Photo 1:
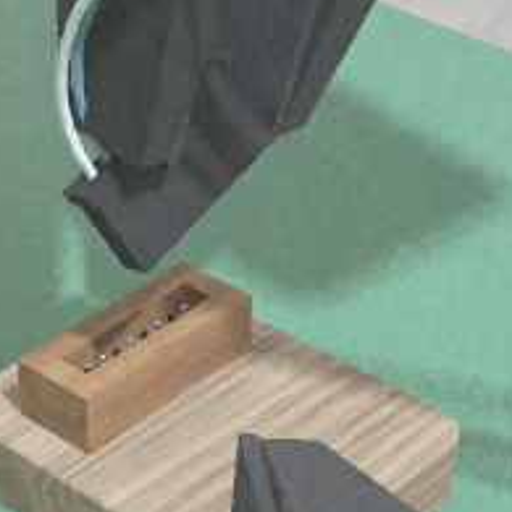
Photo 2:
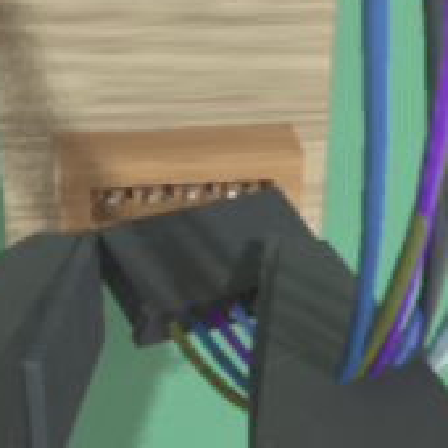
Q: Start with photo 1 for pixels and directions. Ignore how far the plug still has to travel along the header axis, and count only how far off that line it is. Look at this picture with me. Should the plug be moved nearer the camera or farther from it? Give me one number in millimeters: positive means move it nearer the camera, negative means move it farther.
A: -4.4 mm

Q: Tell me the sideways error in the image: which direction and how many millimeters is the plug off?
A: Right, 9.2 mm

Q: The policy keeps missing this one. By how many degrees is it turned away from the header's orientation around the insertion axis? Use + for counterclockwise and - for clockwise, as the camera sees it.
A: -7°

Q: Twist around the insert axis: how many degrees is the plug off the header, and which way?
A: 7°, clockwise

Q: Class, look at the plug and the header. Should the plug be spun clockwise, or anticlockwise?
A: anticlockwise

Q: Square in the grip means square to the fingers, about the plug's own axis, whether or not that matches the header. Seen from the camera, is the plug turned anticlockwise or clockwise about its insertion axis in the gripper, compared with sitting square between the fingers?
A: Clockwise

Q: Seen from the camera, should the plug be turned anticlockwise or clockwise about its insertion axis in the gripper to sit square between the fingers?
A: Anticlockwise

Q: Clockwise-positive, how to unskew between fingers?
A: -20°

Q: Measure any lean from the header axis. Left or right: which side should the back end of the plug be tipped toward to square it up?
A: Right

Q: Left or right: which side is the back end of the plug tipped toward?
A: Left

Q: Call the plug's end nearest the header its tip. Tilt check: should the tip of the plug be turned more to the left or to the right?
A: left
